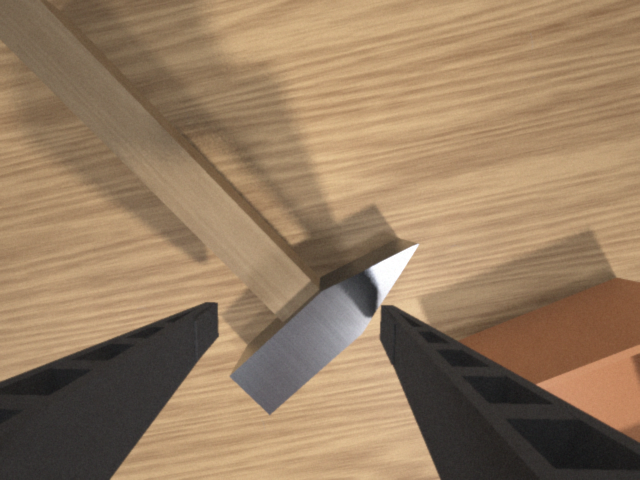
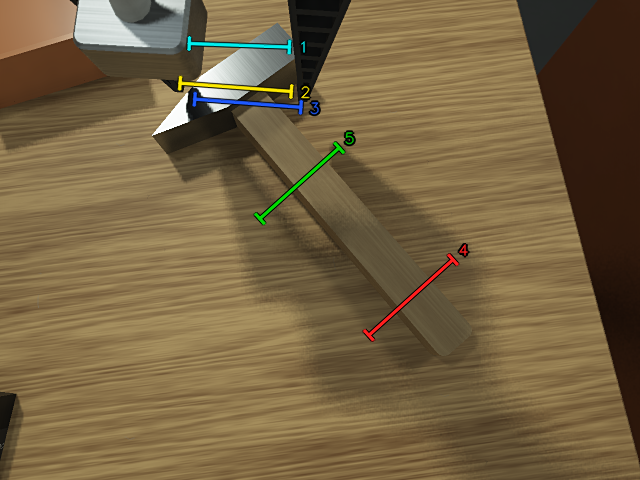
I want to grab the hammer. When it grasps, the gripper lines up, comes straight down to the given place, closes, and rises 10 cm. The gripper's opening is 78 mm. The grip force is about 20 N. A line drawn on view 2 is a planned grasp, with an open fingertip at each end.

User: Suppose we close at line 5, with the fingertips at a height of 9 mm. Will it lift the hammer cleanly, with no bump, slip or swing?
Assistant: No.
